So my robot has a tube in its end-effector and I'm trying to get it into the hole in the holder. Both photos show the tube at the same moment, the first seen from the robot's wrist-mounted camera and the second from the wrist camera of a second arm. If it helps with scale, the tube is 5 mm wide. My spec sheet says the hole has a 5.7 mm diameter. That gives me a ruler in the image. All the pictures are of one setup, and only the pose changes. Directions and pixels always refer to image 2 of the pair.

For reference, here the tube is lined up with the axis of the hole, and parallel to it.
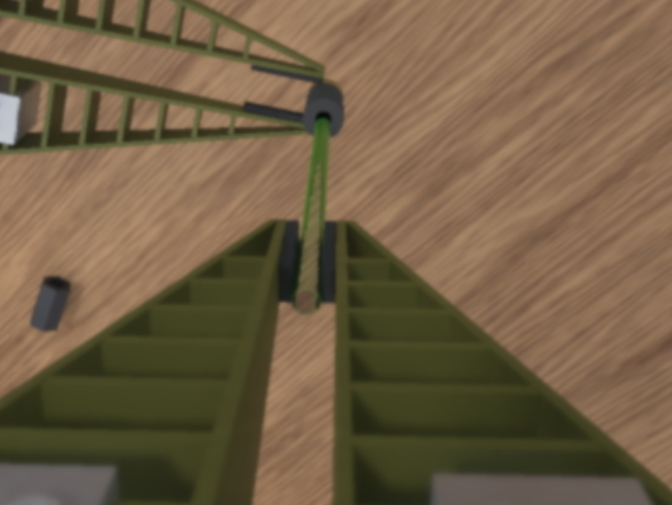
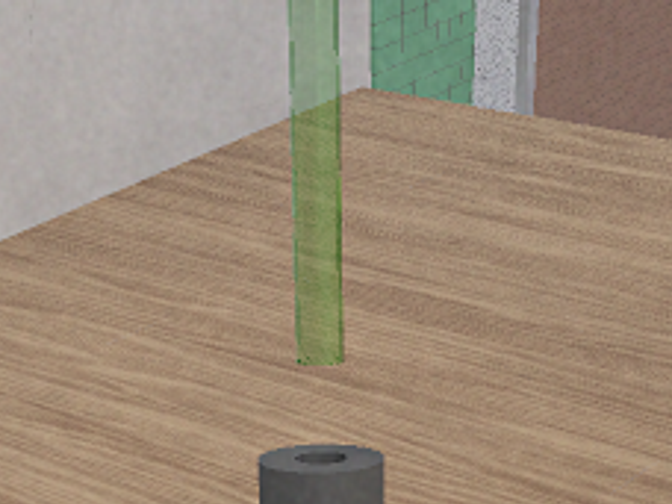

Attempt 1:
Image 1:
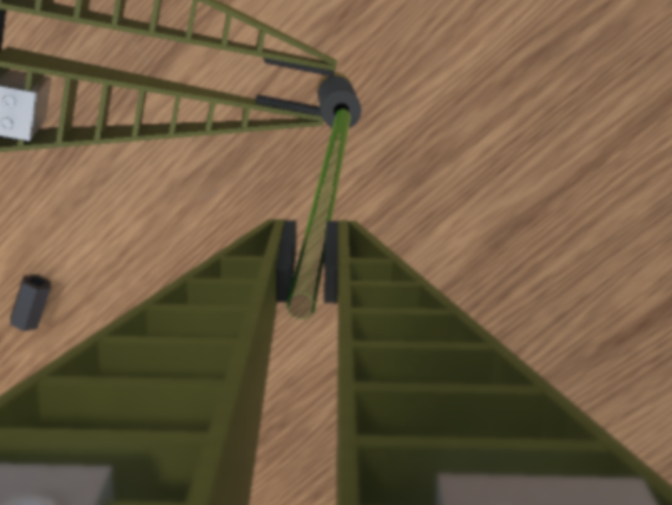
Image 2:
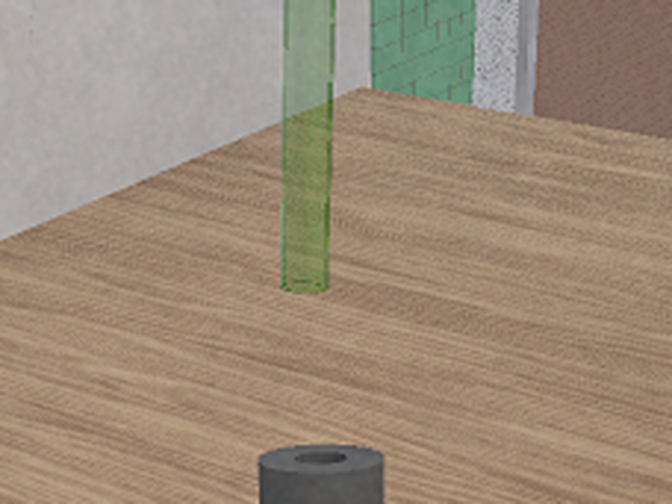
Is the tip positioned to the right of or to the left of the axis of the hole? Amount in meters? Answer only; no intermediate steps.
left, 0.0015 m
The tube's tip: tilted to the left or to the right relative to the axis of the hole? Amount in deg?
left, 2°
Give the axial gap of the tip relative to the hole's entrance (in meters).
0.0179 m

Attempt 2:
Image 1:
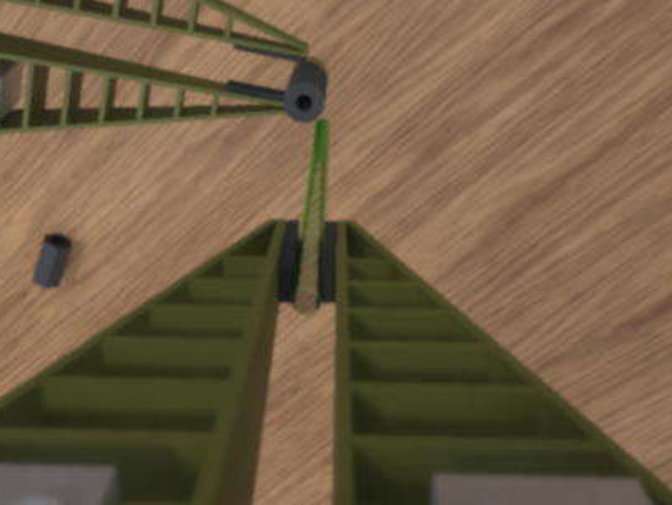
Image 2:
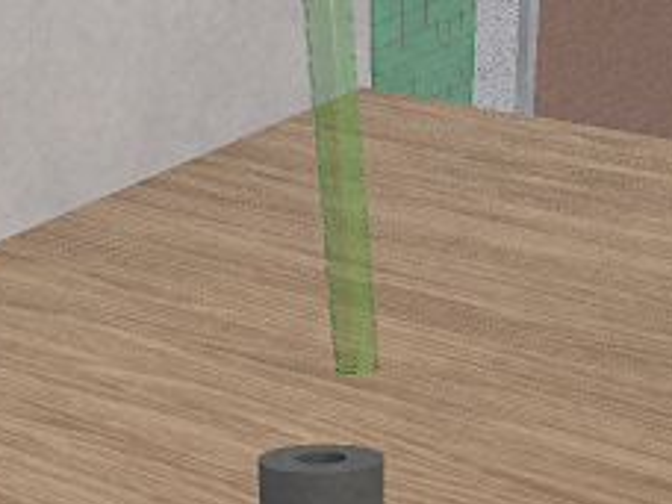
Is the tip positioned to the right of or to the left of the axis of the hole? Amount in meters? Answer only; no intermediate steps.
right, 0.0040 m
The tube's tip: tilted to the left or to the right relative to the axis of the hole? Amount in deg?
right, 4°
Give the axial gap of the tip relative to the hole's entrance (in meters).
0.0080 m
